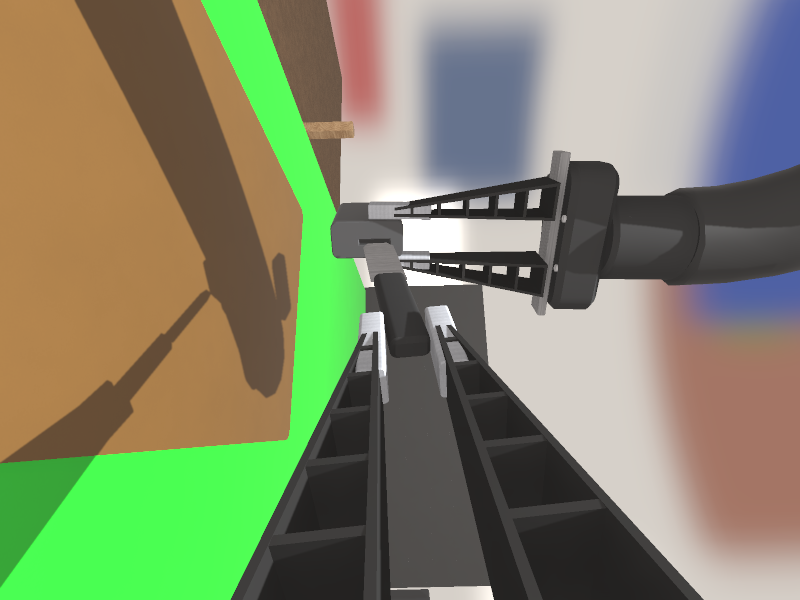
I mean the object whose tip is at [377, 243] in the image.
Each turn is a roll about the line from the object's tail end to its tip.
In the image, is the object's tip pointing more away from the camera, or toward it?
Away
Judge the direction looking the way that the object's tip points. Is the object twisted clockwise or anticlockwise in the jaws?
Clockwise
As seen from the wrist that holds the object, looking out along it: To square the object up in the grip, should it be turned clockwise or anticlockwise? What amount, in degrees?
Anticlockwise, 5°
